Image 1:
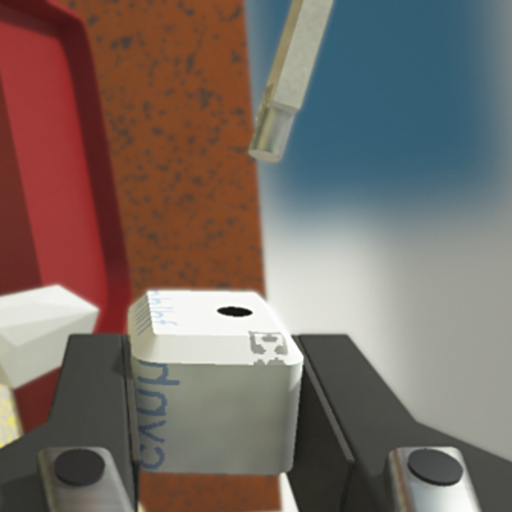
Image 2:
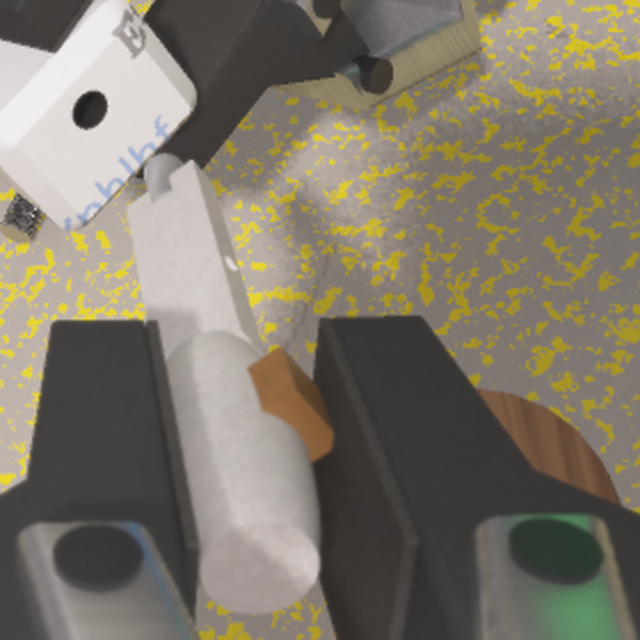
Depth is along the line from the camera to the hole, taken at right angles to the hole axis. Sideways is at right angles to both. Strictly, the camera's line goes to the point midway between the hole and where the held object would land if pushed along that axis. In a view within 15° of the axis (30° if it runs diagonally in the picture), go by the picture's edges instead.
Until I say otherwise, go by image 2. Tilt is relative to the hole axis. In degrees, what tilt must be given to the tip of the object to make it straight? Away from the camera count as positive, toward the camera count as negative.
-21.7°

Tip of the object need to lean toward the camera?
Yes

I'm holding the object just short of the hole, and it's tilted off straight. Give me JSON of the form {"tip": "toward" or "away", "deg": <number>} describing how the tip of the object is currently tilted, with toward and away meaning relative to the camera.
{"tip": "away", "deg": 21.7}

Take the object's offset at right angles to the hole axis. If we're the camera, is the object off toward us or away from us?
toward us

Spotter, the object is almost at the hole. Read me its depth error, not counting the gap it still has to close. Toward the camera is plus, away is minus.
+2.7 mm

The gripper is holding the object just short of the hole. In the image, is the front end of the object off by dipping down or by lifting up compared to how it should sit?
up

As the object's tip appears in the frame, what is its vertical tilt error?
Tip tilted up

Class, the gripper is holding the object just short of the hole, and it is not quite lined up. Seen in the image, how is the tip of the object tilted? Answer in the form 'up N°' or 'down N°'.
up 16.8°
